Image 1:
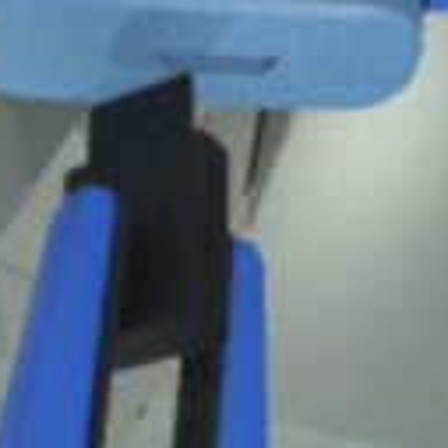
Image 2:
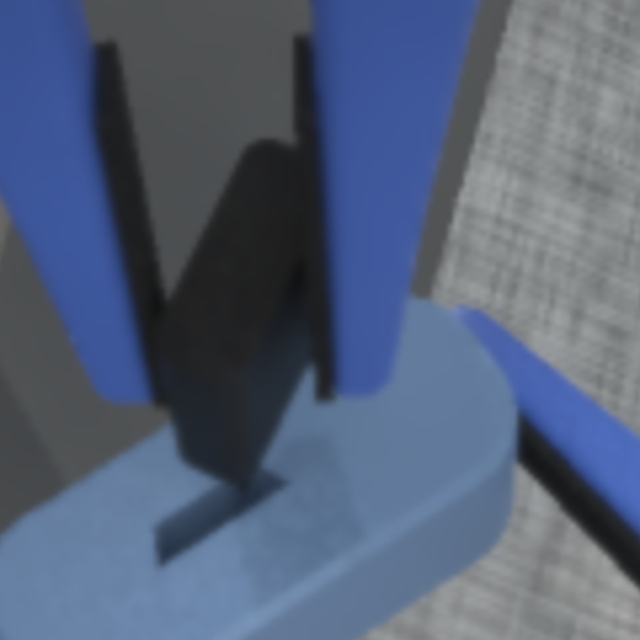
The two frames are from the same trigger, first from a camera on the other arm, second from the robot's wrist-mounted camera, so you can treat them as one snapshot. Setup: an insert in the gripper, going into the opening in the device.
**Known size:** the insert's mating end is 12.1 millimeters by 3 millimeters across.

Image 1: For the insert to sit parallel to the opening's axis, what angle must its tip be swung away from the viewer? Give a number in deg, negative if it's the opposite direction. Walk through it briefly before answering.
If it were straight, the insert would be seen about 59° from end-on
It's seen about 51° from end-on
Its tail end leans 59 - 51 = 8° toward the viewer, so its tip points away from the viewer
=> -8
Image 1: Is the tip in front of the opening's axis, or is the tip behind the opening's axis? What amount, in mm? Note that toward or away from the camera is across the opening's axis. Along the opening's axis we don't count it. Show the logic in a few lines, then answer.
Image 1: tip at x=148, y=96, opening at x=217, y=64
Image 2: tip at x=259, y=419, opening at x=213, y=510
Let g be the gap along the axis, d the offset away from image 1's camera, and s the offset to the right in image 1
s ≈ -6.8 mm
In image 1 it looks 3.4 mm out along the axis: 0.84 g + 0.54 d + 0.02 s = 3.4
In image 2 it looks 5.7 mm out along the axis: 0.43 g + 0.86 d - 0.28 s = 5.7
Solving: g = 2.0 mm, d = 3.4 mm
=> behind, 3.4 mm
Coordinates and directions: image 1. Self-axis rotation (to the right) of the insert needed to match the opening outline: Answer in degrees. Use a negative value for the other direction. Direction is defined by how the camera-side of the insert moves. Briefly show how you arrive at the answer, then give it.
Across its tip, its midline runs from x=101, y=112 to x=196, y=79
Matched to the opening, that would run from x=92, y=94 to x=203, y=98
So it's rolled about 31° to the left
=> +31
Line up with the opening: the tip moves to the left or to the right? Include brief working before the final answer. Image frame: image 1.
Tip at x=148, y=96, opening at x=217, y=64
Gap along the axis ≈ 1.9 mm
Pushed straight in, it lands at x=148, y=80
Its miss has a component of 68.2 px to the left
Scale that way ≈ 9.99 px/mm
Offset = 68.2 / 9.99 = 6.8 mm
=> right
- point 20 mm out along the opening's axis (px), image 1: x=214, y=245
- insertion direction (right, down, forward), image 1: [0.00, -0.93, 0.36]
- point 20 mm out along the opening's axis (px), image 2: x=178, y=388
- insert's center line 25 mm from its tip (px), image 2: x=246, y=285
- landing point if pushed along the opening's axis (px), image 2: x=261, y=430
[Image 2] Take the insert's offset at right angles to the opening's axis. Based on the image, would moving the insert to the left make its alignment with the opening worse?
No
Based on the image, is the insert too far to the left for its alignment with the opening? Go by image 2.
No
